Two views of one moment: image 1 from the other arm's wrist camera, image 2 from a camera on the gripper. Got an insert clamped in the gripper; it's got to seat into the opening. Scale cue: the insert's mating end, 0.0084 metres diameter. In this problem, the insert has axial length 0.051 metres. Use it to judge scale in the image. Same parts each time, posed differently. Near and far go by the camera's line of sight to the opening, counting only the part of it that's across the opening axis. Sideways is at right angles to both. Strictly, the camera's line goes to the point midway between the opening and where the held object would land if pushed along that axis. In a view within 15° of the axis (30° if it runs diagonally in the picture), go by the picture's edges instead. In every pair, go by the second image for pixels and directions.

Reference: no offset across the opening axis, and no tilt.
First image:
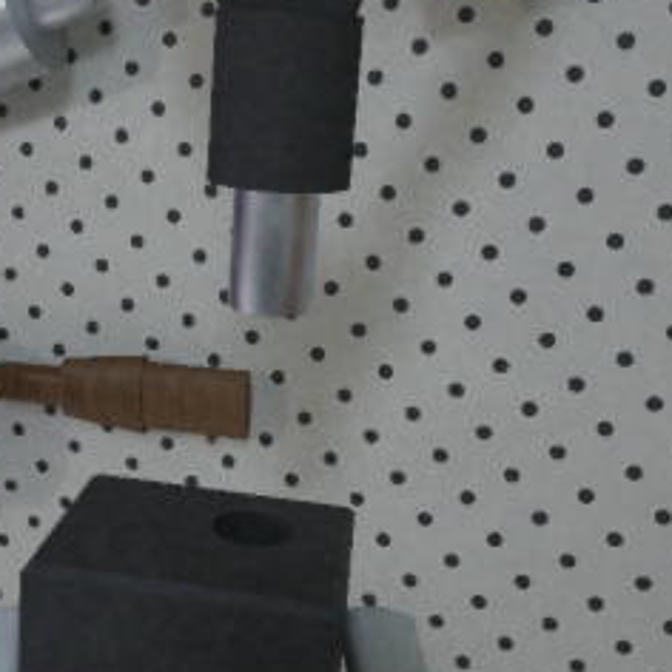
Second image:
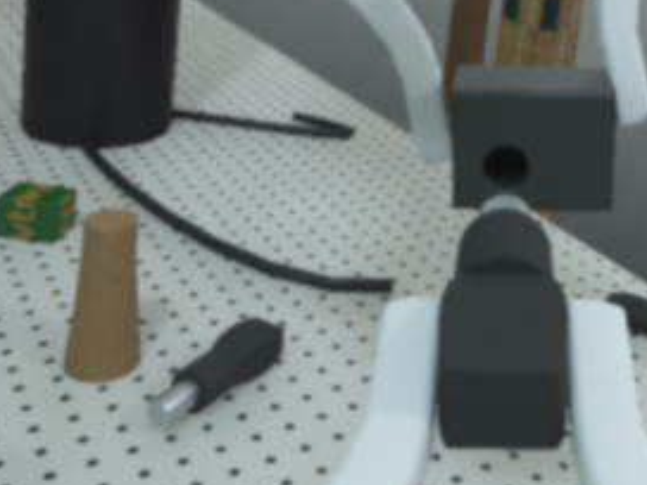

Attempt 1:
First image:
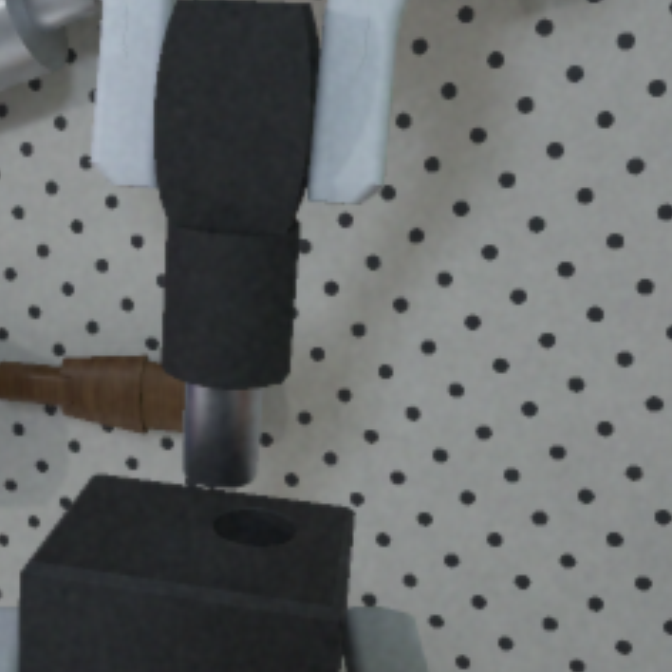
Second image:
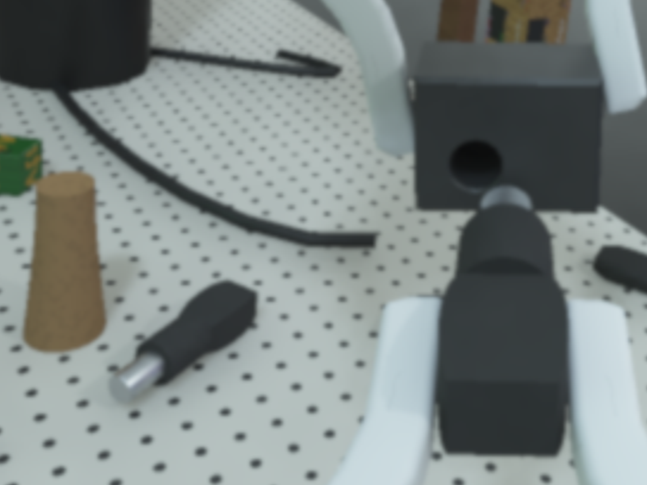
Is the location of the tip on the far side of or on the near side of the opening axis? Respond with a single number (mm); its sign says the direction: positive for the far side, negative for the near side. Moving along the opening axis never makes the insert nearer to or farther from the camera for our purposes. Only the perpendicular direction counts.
6

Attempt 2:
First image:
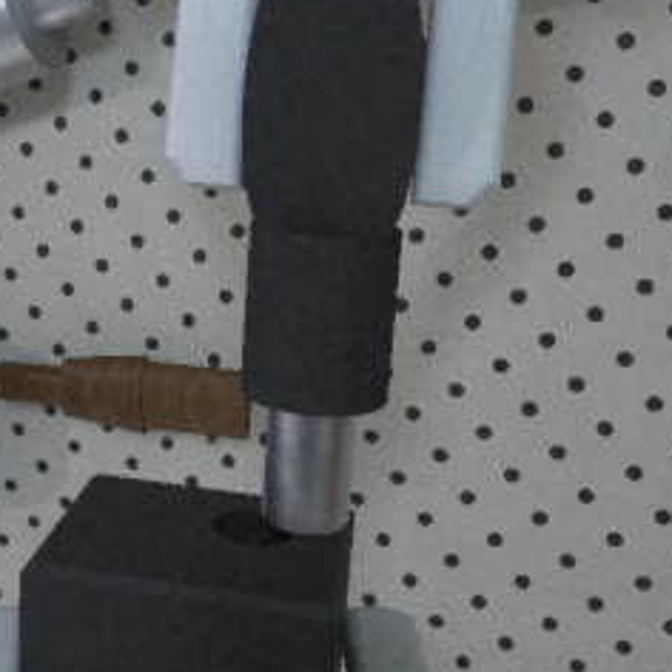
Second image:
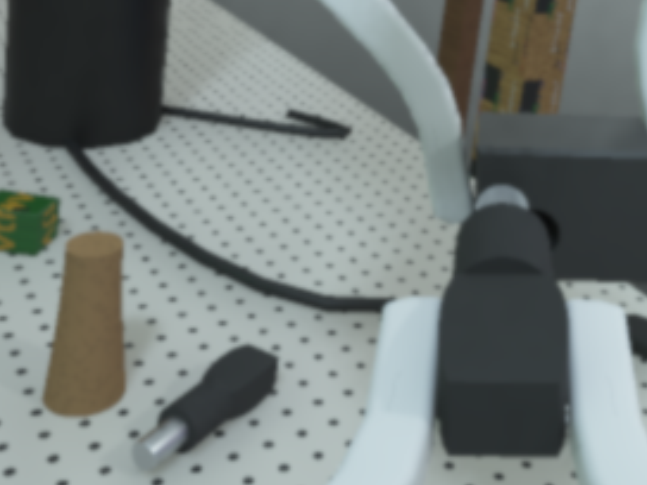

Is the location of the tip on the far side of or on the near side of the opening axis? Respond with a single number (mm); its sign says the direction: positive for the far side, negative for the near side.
-7

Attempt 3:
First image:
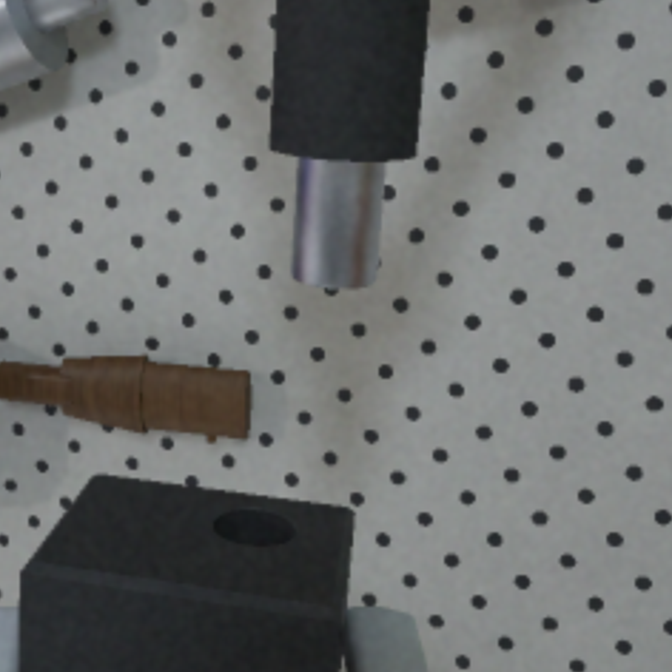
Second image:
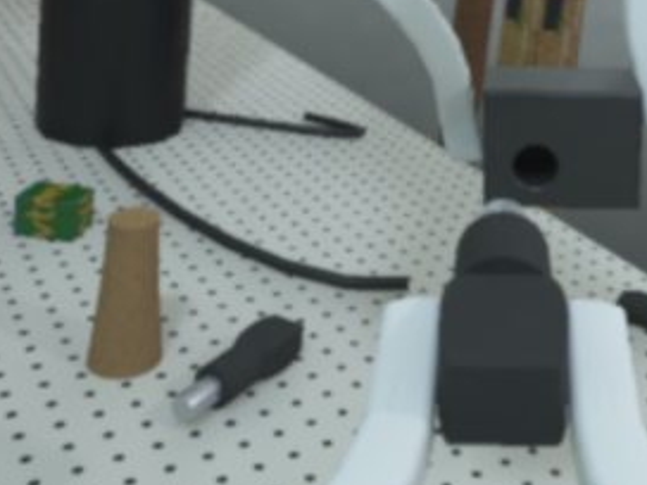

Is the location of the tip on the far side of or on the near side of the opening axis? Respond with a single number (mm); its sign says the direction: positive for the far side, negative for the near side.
0

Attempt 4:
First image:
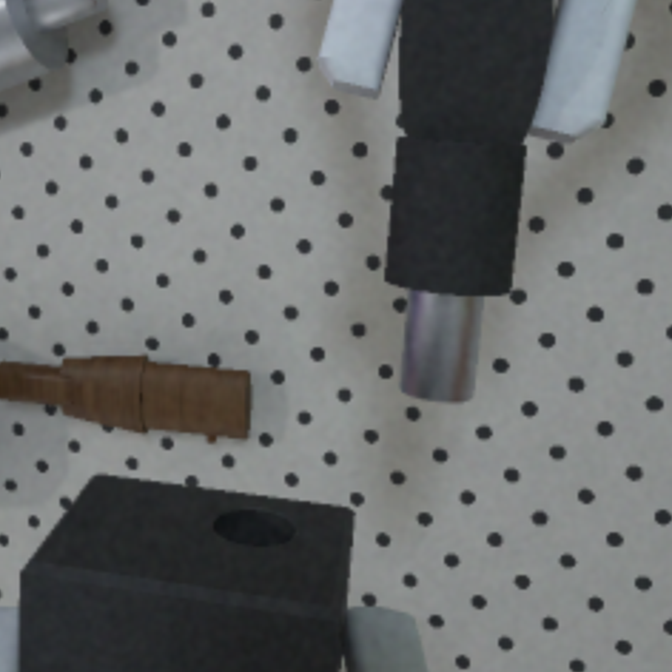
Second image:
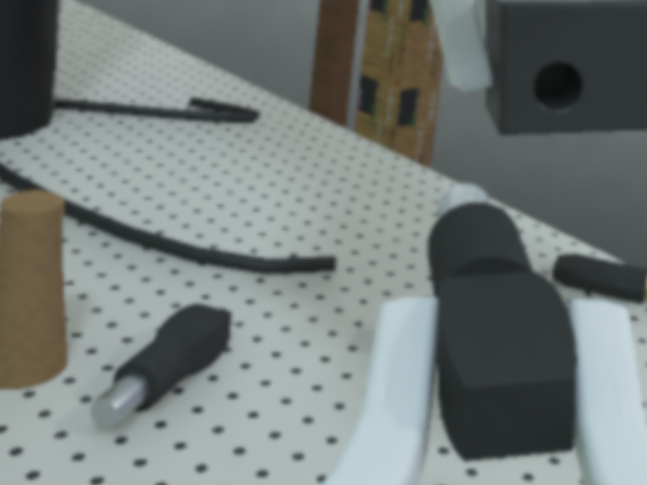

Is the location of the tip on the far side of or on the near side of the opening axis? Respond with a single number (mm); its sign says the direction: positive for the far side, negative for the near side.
6
